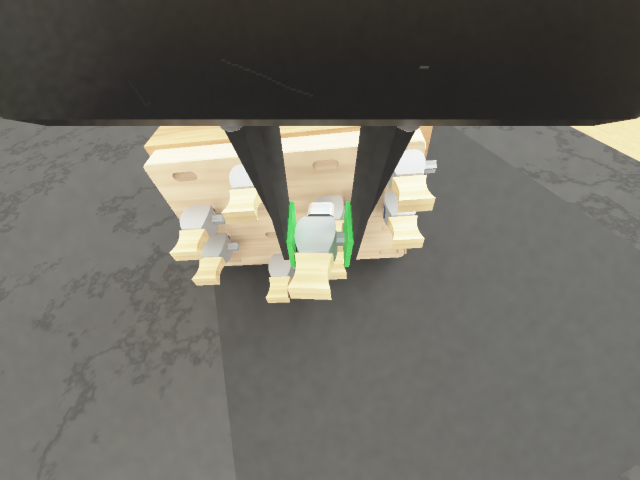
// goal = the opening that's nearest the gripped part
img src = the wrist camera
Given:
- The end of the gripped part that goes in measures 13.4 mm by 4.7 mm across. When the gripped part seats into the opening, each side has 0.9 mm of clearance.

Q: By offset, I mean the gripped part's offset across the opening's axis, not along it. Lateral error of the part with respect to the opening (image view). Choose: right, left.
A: Left
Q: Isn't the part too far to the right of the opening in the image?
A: No
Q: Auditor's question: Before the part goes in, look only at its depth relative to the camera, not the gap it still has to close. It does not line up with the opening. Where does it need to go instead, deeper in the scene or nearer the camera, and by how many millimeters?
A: Nearer the camera, 4.5 mm
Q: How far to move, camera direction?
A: 4.5 mm toward the camera.
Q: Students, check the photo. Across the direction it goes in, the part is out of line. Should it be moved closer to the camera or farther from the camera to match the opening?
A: Closer
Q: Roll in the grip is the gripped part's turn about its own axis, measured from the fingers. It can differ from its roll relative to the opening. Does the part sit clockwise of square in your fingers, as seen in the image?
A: No
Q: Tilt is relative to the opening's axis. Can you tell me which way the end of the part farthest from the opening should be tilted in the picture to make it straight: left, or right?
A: Right
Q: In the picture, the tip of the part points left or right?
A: right
